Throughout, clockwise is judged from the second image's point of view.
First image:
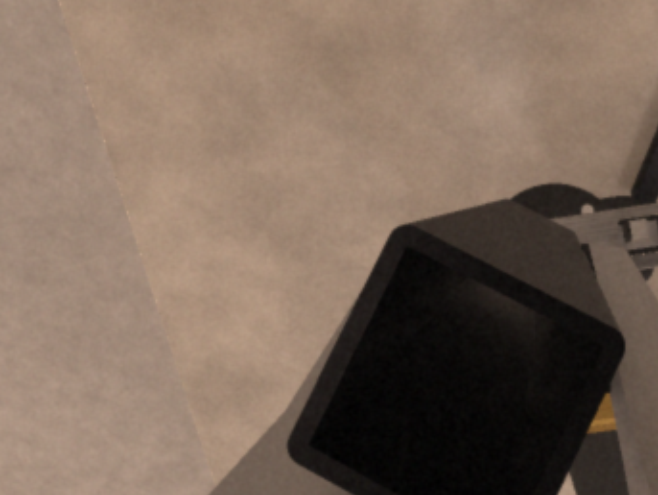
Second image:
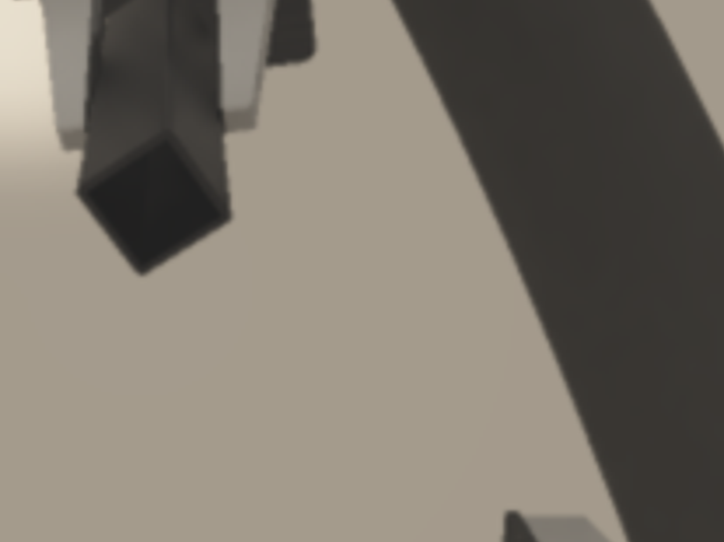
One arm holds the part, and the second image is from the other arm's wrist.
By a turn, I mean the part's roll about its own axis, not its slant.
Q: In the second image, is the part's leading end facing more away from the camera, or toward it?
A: toward

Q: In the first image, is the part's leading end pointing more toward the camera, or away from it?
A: away

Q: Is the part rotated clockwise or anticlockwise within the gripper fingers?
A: anticlockwise

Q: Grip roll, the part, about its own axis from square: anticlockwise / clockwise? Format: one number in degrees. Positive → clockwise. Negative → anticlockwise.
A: -26
